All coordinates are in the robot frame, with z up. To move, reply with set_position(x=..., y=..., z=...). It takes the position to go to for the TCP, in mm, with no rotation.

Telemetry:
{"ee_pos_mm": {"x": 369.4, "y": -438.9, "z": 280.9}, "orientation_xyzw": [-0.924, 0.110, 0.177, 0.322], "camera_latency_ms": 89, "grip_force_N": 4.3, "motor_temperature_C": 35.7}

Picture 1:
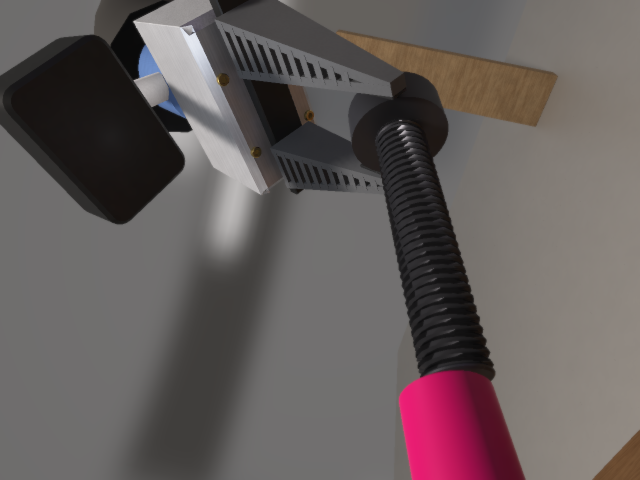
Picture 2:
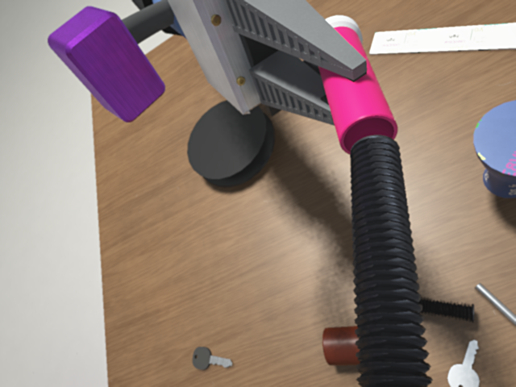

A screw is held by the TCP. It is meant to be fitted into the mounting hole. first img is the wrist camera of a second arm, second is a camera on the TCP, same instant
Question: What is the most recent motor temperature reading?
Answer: 35.7 C
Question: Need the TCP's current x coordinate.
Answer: 369.4
